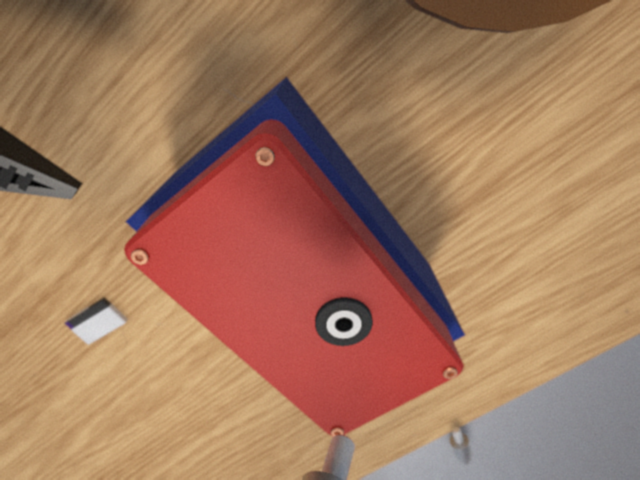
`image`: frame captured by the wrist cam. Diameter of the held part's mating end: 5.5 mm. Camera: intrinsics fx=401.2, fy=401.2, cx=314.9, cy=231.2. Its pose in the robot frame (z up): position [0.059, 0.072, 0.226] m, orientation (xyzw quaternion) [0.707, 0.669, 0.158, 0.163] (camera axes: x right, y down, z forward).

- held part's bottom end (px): (344, 439)
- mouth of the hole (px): (343, 324)
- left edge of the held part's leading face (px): (335, 437)
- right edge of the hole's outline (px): (353, 324)
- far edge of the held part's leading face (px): (344, 445)
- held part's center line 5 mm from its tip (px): (338, 461)
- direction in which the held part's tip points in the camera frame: [0.31, -0.50, 0.81]
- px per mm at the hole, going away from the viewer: 2.5
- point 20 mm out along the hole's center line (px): (348, 371)
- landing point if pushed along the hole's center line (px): (335, 321)
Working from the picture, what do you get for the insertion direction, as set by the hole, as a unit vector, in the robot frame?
[0.00, 0.00, -1.00]
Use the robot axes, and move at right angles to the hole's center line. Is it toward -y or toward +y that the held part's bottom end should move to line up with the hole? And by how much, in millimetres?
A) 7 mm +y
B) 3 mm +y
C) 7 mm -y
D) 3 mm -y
B
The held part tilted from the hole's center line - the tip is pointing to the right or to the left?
right
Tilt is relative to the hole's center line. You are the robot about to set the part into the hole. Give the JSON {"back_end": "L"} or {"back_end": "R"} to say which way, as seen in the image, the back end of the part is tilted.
{"back_end": "L"}
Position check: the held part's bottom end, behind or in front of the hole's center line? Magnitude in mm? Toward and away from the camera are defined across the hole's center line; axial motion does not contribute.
2 mm in front
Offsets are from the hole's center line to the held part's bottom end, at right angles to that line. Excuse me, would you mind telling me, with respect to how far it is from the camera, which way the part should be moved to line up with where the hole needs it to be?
Farther from the camera
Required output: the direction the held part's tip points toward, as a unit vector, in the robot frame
[-0.08, 0.32, -0.94]
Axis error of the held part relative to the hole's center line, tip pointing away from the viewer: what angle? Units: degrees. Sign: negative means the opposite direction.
-4
